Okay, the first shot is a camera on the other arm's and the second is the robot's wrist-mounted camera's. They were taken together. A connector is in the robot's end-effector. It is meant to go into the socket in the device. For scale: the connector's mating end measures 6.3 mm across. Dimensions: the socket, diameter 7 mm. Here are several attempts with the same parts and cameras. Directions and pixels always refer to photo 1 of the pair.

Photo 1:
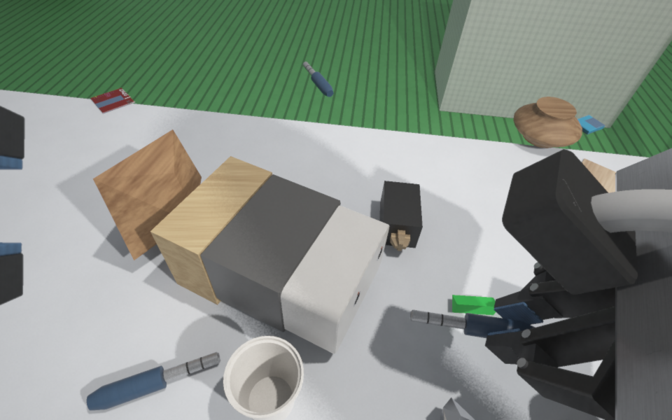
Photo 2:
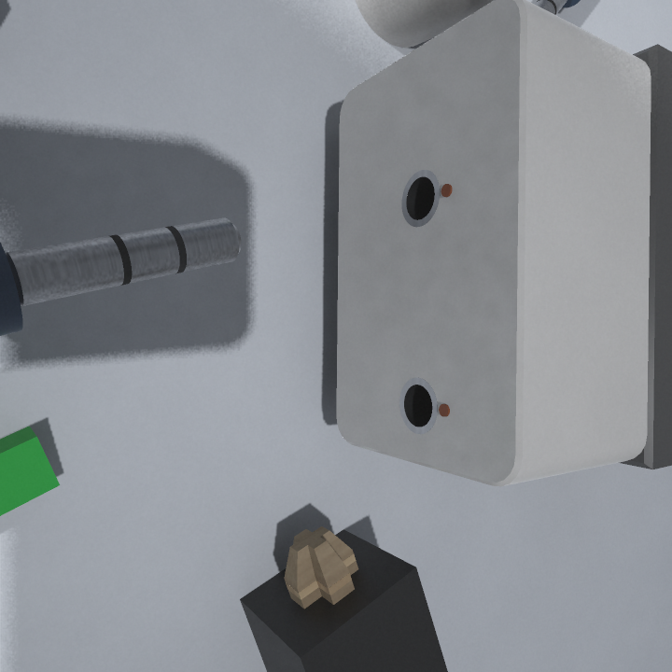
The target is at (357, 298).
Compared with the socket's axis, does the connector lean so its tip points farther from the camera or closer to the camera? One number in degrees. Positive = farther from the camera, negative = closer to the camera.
-4
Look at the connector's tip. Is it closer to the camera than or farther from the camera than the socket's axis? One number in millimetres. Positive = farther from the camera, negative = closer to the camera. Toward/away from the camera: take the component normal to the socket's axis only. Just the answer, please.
11
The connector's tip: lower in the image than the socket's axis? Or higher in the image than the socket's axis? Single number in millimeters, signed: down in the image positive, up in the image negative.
-4

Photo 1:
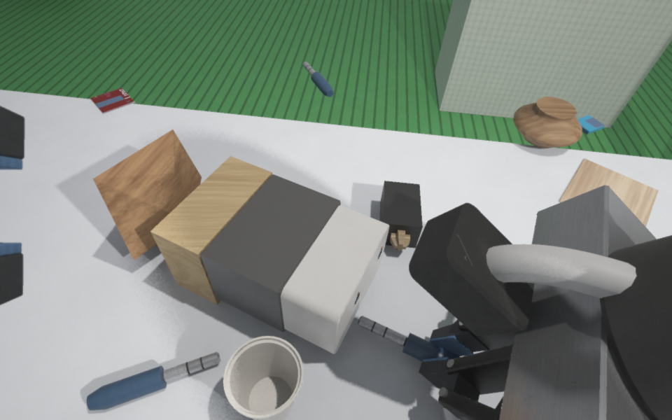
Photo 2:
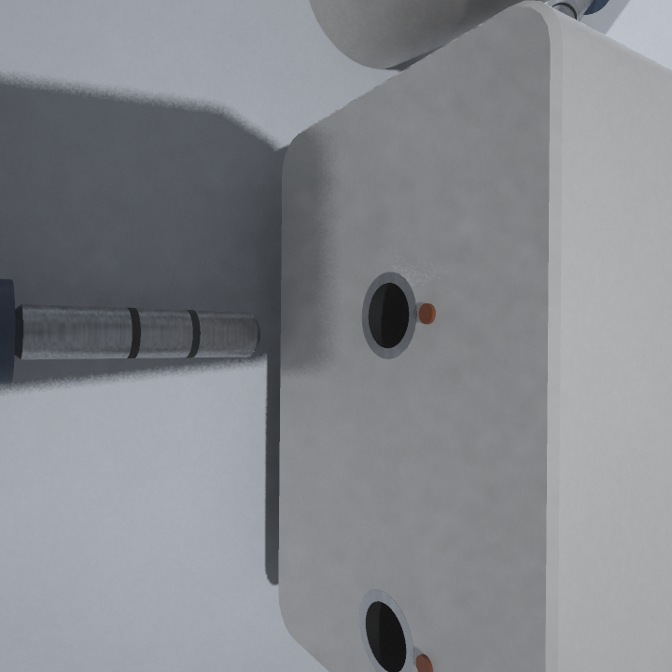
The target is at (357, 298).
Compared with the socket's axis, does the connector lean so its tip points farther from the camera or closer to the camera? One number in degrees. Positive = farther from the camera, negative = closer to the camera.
0
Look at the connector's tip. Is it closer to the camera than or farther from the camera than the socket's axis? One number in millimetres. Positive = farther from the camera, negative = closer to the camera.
25
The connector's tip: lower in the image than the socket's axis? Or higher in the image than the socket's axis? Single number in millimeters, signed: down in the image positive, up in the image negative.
10
